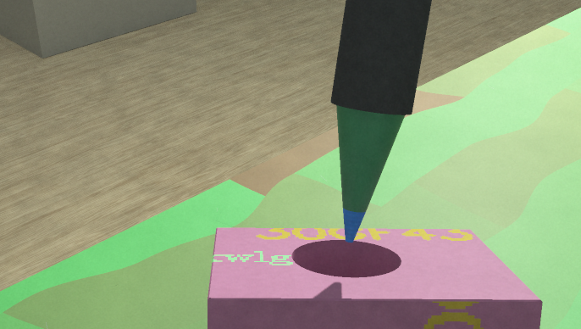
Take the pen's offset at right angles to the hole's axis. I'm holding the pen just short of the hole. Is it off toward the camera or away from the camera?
It's off toward the camera.
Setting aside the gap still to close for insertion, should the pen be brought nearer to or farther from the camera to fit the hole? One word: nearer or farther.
farther
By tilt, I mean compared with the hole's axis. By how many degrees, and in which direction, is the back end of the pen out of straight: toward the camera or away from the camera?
2°, away from the camera
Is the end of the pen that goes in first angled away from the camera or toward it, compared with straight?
toward
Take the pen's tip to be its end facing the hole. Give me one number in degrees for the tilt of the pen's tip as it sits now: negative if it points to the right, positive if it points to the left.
+6°
